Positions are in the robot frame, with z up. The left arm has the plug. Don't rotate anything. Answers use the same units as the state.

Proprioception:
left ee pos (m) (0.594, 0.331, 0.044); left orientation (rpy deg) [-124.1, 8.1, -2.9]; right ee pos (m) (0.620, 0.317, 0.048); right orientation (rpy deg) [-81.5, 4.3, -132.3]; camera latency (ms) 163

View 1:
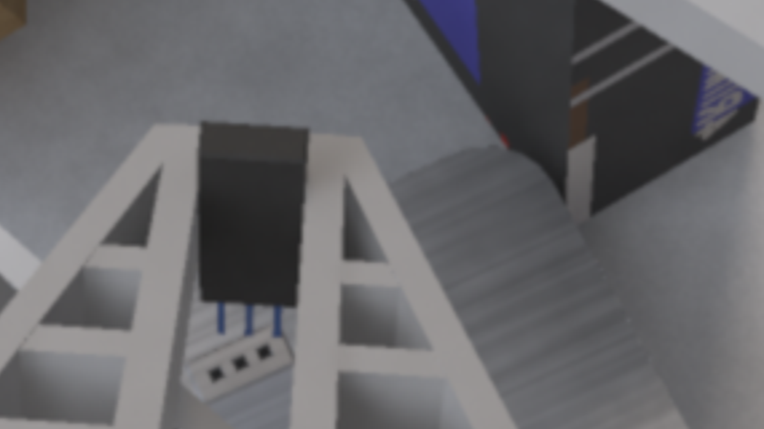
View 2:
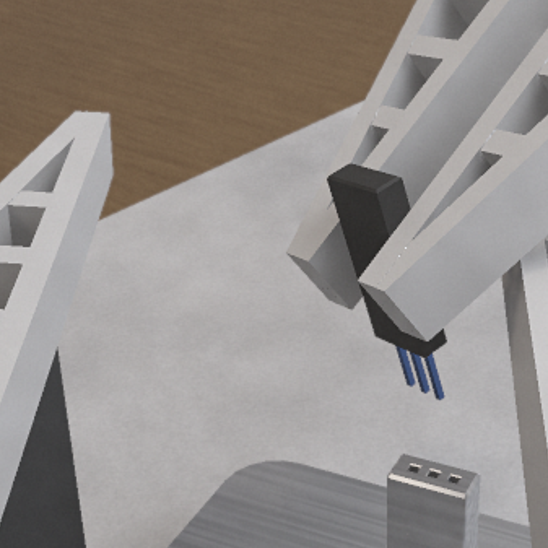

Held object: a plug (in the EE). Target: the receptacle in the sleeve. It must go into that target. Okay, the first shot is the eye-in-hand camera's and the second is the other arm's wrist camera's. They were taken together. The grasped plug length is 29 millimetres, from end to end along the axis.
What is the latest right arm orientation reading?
[-81.5, 4.3, -132.3]
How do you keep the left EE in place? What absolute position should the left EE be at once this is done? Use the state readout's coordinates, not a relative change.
(0.594, 0.331, 0.044)
